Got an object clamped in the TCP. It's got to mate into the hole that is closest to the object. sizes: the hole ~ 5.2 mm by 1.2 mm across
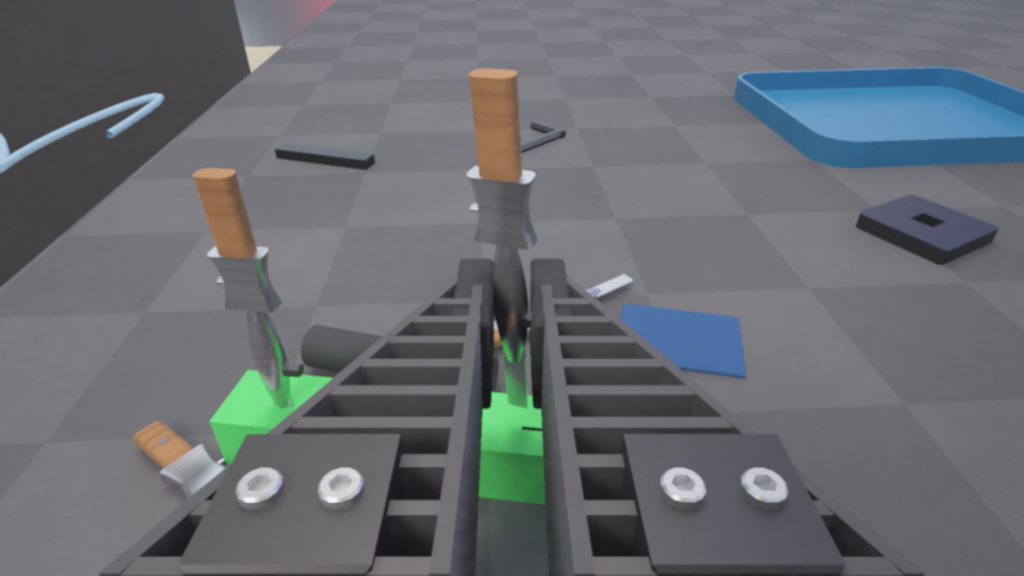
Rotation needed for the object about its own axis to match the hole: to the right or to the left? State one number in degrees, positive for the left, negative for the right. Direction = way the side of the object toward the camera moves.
-14
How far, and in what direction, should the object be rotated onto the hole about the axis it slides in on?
14 degrees counterclockwise
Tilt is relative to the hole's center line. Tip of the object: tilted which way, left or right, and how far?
3° to the right
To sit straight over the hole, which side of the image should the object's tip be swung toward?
Left
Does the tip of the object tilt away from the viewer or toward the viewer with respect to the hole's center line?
away
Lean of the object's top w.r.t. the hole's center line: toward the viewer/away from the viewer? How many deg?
2° toward
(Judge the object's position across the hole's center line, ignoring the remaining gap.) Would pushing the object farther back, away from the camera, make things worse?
Yes
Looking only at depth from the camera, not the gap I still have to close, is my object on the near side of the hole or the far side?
It's on the far side.
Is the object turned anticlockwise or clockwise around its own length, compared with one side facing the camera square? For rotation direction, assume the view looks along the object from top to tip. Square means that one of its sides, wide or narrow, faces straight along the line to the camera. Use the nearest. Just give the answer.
clockwise
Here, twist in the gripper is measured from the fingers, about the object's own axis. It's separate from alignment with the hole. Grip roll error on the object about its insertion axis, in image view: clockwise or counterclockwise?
clockwise
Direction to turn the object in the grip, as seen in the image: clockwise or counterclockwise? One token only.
counterclockwise
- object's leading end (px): x=518, y=405
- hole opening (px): x=532, y=428
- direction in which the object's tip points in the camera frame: [0.06, 0.81, 0.59]
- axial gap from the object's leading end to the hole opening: 6 mm
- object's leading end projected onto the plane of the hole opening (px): x=518, y=424
